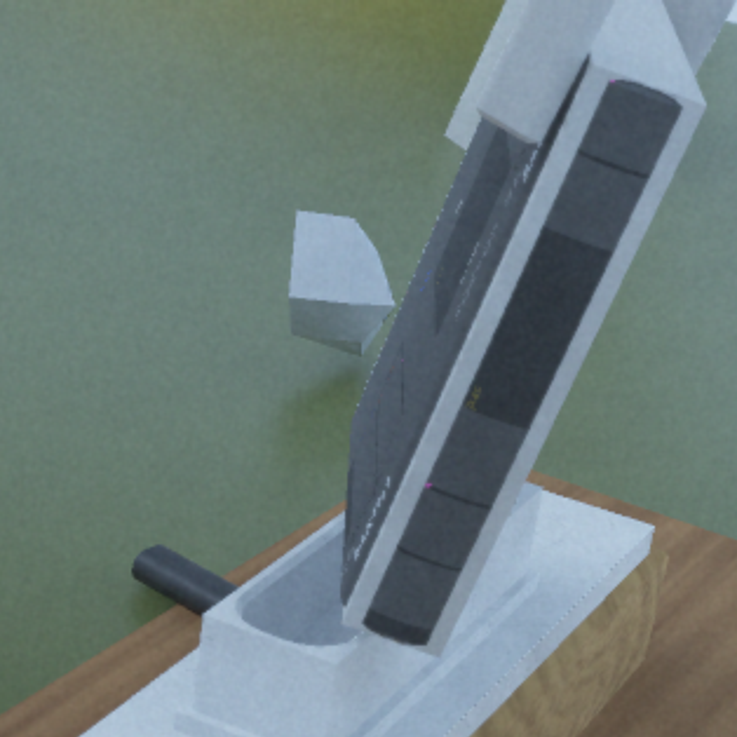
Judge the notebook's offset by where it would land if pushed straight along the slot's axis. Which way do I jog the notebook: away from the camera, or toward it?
away
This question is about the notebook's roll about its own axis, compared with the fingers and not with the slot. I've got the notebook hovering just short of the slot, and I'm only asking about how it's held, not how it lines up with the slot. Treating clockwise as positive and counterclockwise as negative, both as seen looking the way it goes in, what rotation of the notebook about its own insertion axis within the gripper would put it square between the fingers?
26°
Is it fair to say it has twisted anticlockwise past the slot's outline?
Yes
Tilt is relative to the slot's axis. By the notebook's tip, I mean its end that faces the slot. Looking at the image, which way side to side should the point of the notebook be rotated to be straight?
Right
